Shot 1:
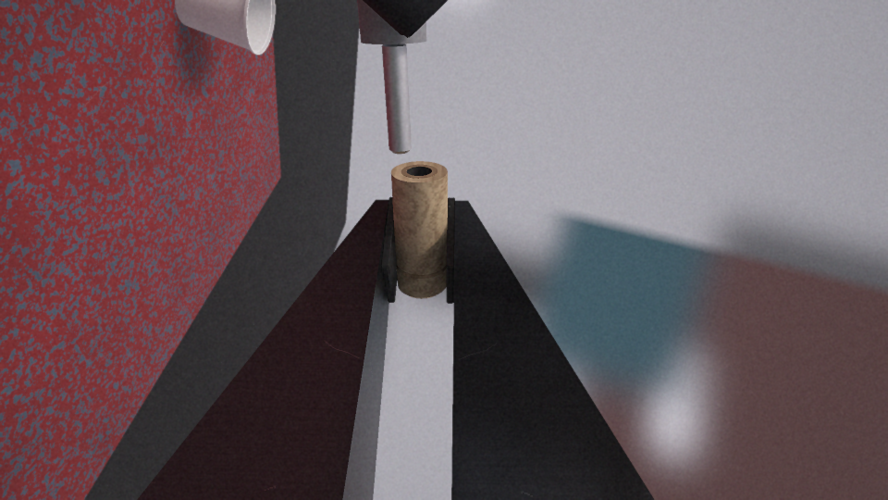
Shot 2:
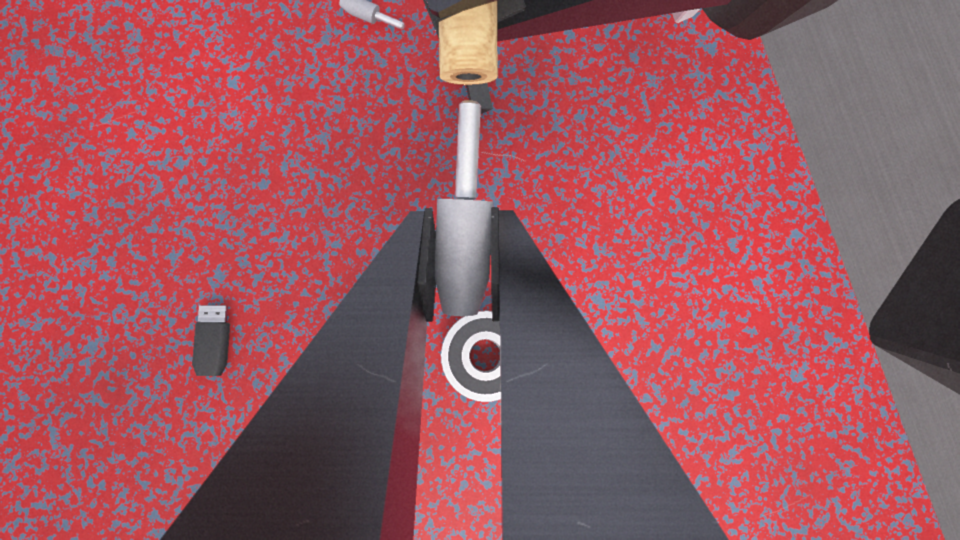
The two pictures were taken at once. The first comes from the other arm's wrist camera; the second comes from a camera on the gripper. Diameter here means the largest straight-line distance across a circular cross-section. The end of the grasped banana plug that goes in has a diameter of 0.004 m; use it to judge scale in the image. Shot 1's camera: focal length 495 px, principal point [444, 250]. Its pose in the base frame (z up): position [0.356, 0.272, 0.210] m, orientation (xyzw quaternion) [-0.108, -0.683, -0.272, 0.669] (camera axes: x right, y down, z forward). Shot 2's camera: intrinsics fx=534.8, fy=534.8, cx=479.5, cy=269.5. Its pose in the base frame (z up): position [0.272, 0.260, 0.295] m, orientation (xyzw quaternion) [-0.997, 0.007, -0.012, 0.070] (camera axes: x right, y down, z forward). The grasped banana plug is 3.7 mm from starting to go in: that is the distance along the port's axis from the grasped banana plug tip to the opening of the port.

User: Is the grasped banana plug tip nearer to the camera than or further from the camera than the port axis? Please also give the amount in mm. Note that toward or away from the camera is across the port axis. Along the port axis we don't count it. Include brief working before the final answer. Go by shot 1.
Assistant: Shot 1: tip at [400, 151], port at [419, 171]
Shot 2: tip at [470, 102], port at [468, 76]
Let g be the gap along the axis, d the offset away from shot 1's camera, and s the offset to the right in shot 1
s ≈ -3.2 mm
In shot 1 it looks 3.5 mm out along the axis: 0.93 g + 0.37 d + 0.01 s = 3.5
In shot 2 it looks 0.2 mm across the axis (right is positive): -0.99 d - 0.15 s = 0.2
Solving: g = 3.7 mm, d = 0.3 mm
Final answer: 0.3 mm further
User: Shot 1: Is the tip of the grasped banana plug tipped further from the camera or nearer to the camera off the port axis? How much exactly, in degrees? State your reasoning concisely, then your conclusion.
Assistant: If it were straight, the grasped banana plug would be seen about 70° from end-on
It's seen about 74° from end-on
Its tail end leans 74 - 70 = 4° further from the camera, so its tip points nearer to the camera
Final answer: 4 degrees nearer
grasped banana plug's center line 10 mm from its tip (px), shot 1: [397, 93]
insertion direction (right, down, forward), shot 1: [0.00, 0.86, 0.51]
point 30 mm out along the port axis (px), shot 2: [470, 245]
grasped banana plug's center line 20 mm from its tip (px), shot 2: [464, 211]
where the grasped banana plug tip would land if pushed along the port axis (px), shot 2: [469, 81]
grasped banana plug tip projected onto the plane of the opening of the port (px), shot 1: [401, 171]
